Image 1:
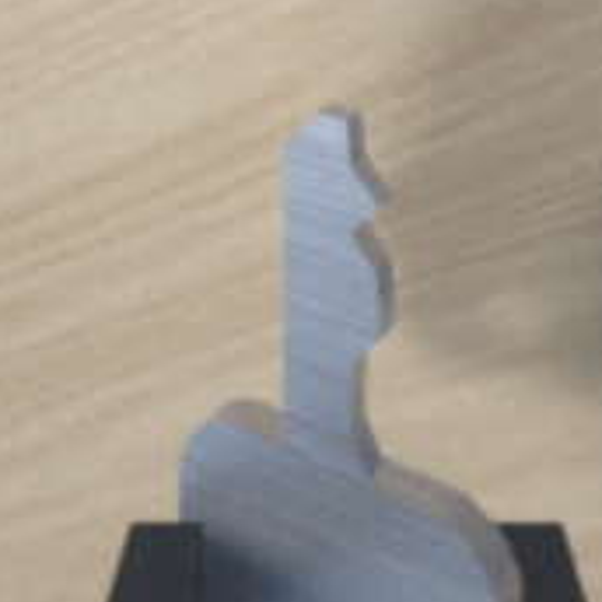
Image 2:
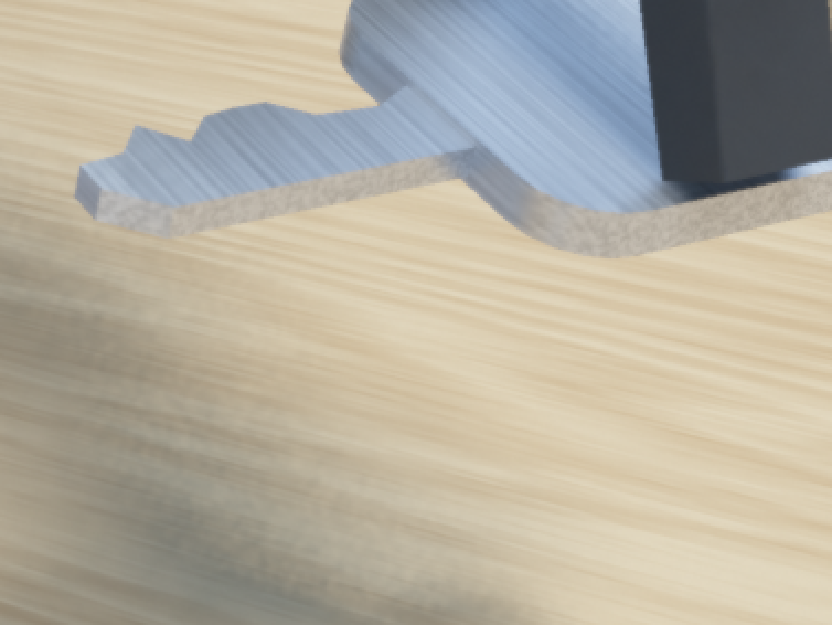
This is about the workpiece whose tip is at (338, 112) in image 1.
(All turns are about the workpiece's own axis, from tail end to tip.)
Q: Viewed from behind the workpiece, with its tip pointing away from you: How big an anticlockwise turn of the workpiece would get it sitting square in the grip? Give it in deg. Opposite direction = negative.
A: -32
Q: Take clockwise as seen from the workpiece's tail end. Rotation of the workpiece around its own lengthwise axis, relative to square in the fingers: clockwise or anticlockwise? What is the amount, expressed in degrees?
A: Anticlockwise, 32 degrees
